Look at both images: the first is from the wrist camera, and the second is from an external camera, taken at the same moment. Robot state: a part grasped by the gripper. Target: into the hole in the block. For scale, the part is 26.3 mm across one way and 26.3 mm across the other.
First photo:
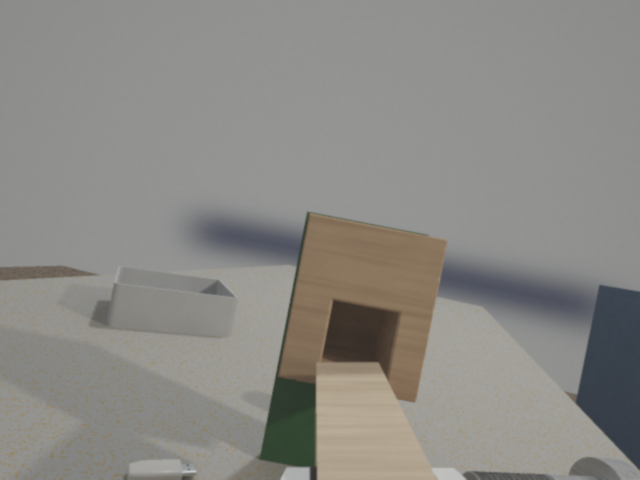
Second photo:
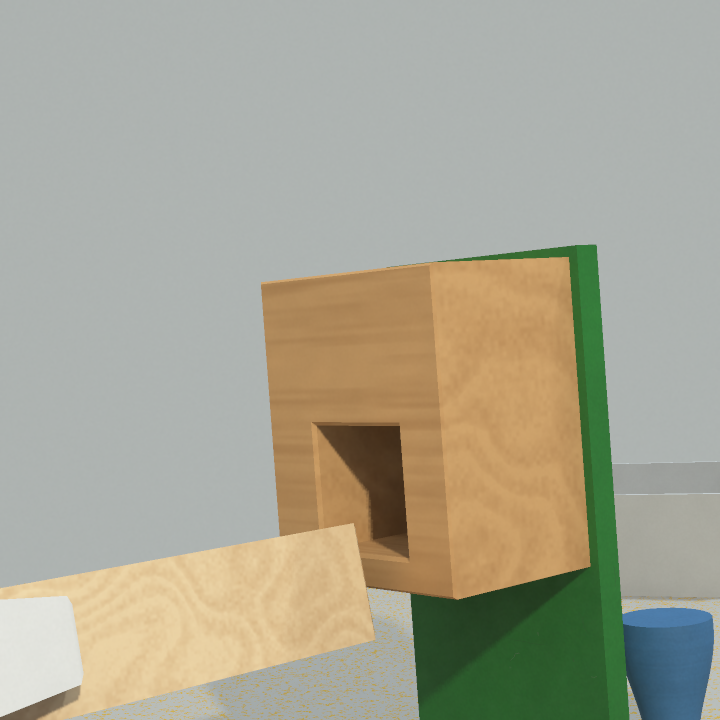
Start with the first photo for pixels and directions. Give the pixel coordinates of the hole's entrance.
[359, 340]

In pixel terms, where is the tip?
[346, 392]

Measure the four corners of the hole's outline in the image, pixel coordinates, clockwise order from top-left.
[333, 300], [399, 313], [386, 379], [320, 366]

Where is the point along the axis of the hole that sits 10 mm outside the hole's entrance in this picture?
[362, 345]

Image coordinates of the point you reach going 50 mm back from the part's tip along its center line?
[358, 449]

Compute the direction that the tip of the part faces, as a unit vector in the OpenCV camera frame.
[-0.01, -0.01, 1.00]

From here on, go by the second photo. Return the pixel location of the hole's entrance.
[358, 490]

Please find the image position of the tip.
[332, 585]

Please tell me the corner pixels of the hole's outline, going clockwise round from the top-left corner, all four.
[313, 425], [397, 426], [406, 558], [322, 549]

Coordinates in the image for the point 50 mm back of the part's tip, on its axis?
[148, 625]

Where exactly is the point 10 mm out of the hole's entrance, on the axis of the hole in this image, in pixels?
[325, 495]

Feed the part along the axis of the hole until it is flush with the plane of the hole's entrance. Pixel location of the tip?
[359, 579]

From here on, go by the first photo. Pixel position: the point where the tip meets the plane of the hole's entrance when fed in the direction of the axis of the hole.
[345, 386]

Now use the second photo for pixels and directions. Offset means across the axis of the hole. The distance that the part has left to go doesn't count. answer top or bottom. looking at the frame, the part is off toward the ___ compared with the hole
bottom

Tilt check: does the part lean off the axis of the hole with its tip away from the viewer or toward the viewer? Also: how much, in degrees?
0°

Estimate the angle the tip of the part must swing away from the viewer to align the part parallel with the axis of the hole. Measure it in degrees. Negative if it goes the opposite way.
0

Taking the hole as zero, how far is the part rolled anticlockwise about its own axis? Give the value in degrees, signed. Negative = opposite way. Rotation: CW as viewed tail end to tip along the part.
10

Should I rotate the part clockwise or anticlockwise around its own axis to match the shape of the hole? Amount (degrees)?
Clockwise, 10°

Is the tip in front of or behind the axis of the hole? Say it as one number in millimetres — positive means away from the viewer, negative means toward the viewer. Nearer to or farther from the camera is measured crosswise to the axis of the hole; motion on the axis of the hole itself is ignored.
6

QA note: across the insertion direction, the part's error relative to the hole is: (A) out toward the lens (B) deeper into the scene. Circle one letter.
B
